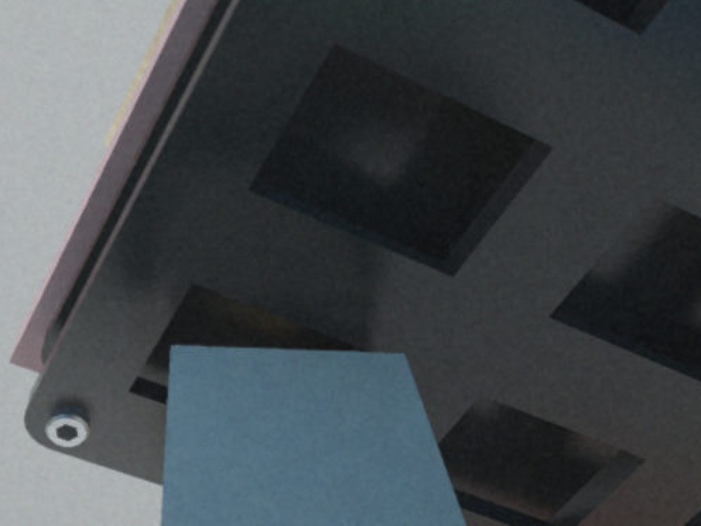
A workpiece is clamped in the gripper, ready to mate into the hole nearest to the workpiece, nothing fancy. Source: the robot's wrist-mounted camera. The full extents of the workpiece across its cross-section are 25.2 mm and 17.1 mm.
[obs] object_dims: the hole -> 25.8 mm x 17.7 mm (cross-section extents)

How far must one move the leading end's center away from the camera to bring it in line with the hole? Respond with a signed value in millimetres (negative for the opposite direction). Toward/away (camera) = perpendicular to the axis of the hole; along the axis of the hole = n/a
-0.9
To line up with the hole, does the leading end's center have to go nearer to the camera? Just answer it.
yes
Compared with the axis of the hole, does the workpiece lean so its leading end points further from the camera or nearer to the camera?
nearer
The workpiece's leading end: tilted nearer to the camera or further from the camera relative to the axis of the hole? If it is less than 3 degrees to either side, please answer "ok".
nearer
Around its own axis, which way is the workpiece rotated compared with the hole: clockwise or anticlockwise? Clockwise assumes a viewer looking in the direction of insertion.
anticlockwise
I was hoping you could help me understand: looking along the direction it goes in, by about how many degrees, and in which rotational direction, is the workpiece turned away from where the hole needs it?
25.0° counterclockwise
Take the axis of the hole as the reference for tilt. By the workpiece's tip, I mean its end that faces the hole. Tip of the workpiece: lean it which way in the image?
Left
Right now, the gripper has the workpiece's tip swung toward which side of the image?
Right
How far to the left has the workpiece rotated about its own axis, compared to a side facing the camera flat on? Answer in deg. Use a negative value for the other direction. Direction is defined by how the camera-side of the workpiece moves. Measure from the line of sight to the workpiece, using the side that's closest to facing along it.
-9.5
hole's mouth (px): (257, 375)
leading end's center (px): (280, 398)
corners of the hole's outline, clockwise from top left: (192, 282), (389, 359), (313, 456), (127, 391)
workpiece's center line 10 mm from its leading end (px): (291, 484)
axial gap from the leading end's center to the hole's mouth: 2.8 mm
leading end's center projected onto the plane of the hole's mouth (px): (276, 379)
